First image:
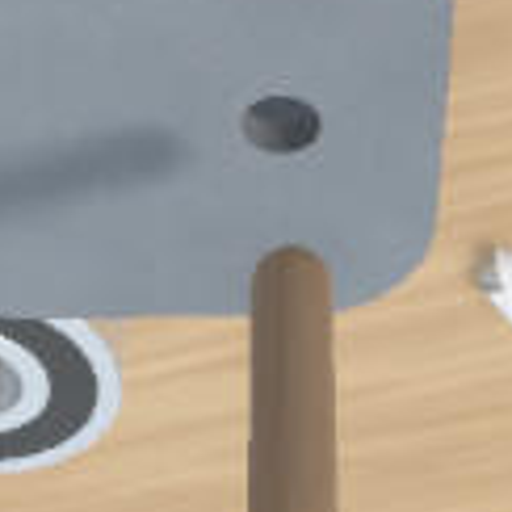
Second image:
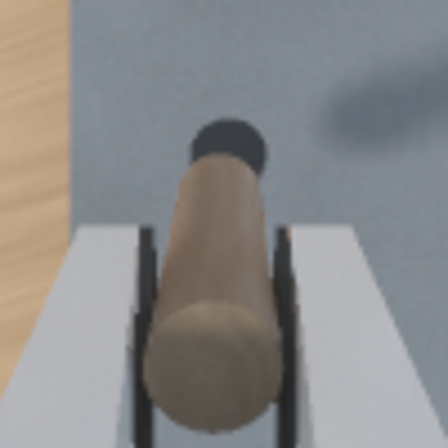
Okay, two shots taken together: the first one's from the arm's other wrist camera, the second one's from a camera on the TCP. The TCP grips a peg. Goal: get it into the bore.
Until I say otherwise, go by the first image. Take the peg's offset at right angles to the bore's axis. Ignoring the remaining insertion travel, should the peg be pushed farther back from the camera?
Yes.

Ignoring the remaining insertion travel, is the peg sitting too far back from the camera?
No.

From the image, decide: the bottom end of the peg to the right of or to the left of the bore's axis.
Right

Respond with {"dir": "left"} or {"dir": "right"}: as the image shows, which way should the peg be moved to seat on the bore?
{"dir": "left"}
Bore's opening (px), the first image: [281, 125]
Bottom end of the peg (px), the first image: [291, 255]
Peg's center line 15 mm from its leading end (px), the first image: [292, 378]
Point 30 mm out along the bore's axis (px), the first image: [279, 347]
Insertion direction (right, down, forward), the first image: [0.01, -0.82, 0.57]
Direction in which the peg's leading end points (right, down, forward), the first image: [0.01, -0.83, 0.56]
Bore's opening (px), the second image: [228, 156]
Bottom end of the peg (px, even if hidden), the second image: [219, 189]
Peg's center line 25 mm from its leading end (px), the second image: [218, 227]
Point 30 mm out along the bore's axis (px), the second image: [231, 196]
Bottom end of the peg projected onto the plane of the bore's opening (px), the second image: [219, 164]
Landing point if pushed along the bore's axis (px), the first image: [290, 119]
